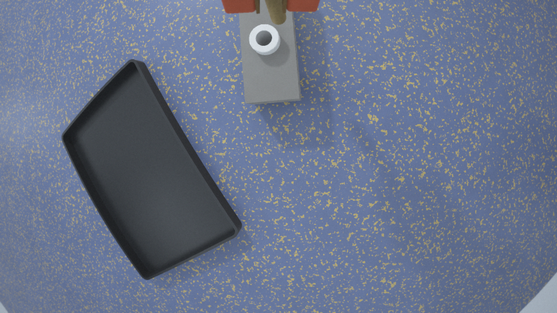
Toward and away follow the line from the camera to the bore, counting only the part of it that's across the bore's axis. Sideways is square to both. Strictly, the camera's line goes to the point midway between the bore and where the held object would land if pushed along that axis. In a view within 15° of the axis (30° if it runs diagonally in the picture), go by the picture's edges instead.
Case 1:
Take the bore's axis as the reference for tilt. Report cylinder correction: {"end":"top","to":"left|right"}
{"end":"top","to":"left"}

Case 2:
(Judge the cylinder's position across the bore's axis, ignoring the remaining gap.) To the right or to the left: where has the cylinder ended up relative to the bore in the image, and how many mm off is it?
To the right, 14 mm

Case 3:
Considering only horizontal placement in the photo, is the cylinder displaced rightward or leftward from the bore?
It's displaced rightward.

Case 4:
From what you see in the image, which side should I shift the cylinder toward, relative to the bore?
The left
